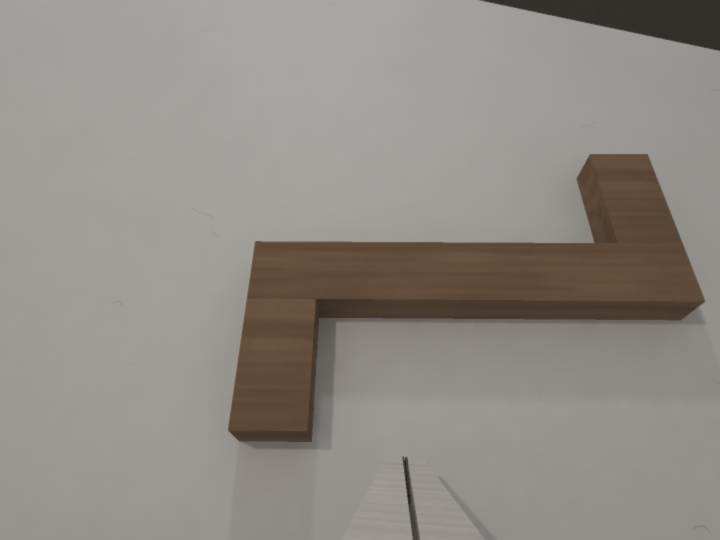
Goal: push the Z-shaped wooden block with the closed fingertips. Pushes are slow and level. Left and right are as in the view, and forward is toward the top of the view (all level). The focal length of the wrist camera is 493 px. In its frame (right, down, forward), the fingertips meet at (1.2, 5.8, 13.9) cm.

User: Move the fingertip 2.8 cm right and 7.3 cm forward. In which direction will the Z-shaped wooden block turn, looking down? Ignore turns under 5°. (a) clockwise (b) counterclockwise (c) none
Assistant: c
